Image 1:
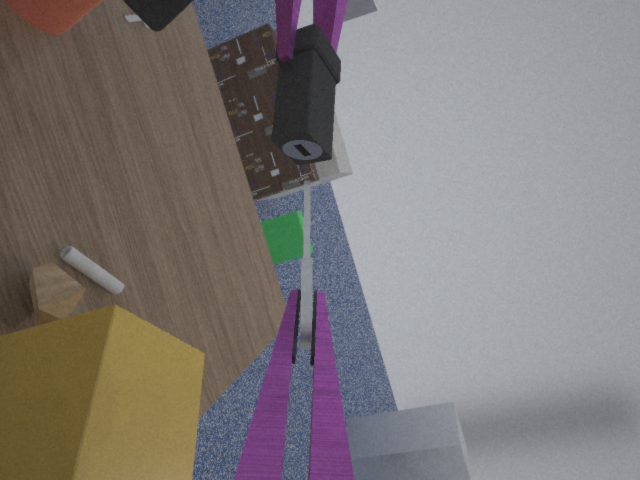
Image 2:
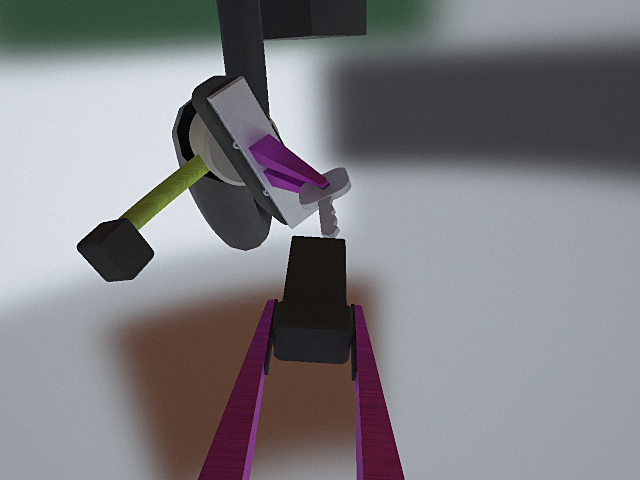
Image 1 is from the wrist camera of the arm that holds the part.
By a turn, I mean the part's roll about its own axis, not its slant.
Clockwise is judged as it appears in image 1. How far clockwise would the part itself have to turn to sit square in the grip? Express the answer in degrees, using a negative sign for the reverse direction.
0
